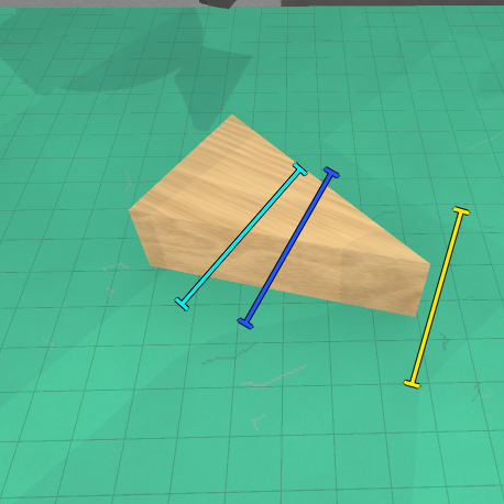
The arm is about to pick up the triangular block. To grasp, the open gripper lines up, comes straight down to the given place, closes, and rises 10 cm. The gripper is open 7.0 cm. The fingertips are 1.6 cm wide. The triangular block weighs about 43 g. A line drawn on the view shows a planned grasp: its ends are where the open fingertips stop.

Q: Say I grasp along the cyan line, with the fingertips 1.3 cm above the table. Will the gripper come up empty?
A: No
